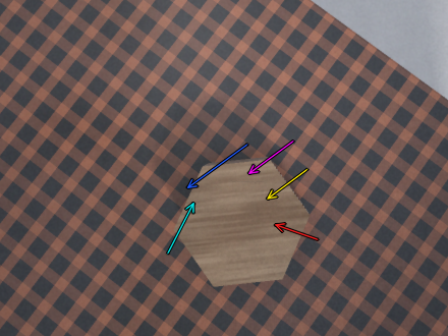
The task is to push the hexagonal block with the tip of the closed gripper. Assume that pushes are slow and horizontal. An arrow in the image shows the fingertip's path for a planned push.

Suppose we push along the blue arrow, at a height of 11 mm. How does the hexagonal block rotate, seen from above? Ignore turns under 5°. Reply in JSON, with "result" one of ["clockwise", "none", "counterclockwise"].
{"result": "counterclockwise"}

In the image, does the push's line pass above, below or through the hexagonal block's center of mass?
Above it

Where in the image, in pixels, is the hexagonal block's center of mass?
(243, 217)

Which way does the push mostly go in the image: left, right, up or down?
left

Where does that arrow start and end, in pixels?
From (247, 144) to (188, 187)
